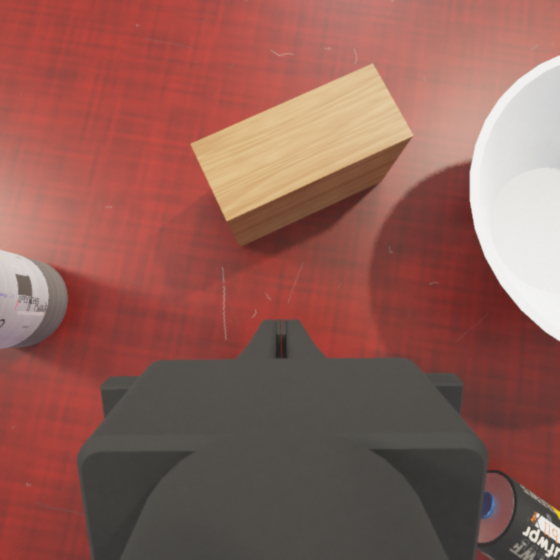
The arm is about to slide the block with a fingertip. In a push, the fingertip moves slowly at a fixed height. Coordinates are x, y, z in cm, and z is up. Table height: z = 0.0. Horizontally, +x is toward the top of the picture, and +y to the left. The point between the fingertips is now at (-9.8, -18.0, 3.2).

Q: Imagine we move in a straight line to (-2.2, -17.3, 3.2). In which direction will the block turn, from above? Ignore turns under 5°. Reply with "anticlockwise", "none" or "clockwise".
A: clockwise

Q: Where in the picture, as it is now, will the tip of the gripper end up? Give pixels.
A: (264, 160)
